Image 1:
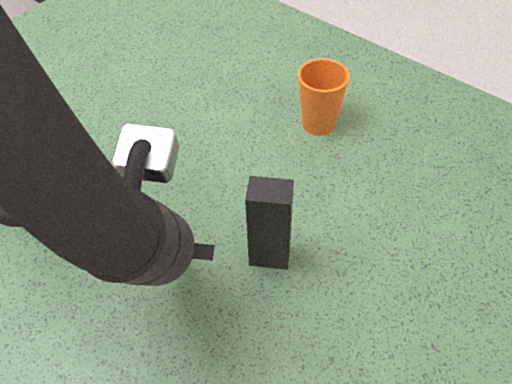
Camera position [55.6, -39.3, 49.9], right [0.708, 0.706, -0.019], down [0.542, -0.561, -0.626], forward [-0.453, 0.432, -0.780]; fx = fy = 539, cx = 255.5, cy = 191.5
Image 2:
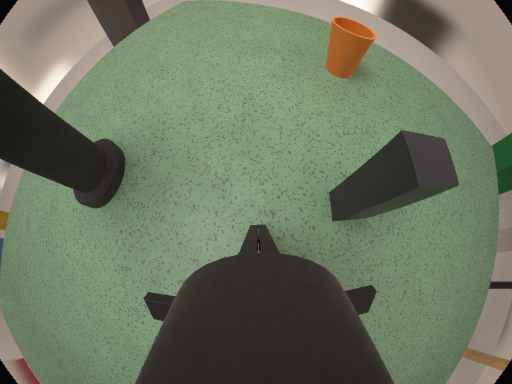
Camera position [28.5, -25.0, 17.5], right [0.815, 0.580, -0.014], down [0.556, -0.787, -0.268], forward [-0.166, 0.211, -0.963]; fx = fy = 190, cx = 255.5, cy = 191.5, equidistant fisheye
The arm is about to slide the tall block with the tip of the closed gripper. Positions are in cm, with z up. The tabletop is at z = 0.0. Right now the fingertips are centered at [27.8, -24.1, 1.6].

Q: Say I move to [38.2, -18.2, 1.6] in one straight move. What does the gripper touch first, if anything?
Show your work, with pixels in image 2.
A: Path of the gripper's tip: [258, 229] to [381, 235]
Height above the table: 1.6 cm to 1.6 cm
Nothing is in the way.
Answer: Nothing
